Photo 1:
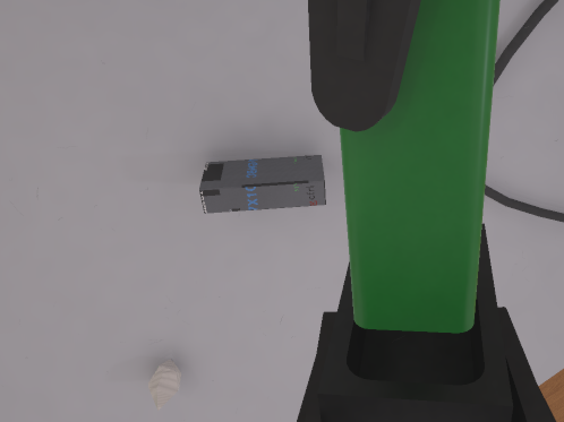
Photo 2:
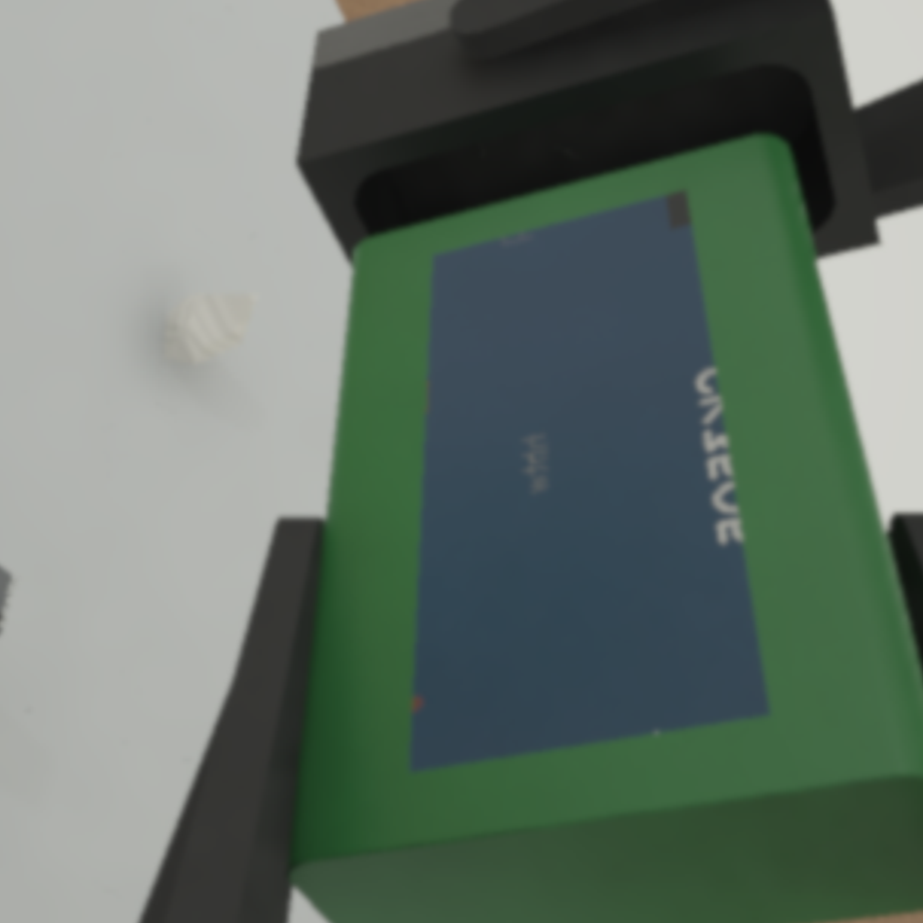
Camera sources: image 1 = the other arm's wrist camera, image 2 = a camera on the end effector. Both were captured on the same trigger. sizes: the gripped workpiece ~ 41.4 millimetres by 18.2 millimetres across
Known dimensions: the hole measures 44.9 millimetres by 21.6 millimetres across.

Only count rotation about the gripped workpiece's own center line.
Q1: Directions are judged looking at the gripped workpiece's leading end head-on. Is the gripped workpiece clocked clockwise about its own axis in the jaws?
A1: Yes
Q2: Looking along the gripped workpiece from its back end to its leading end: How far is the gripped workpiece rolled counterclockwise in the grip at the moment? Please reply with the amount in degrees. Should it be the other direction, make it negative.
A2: 17
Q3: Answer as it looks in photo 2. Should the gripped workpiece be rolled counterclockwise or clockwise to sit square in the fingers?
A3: Clockwise
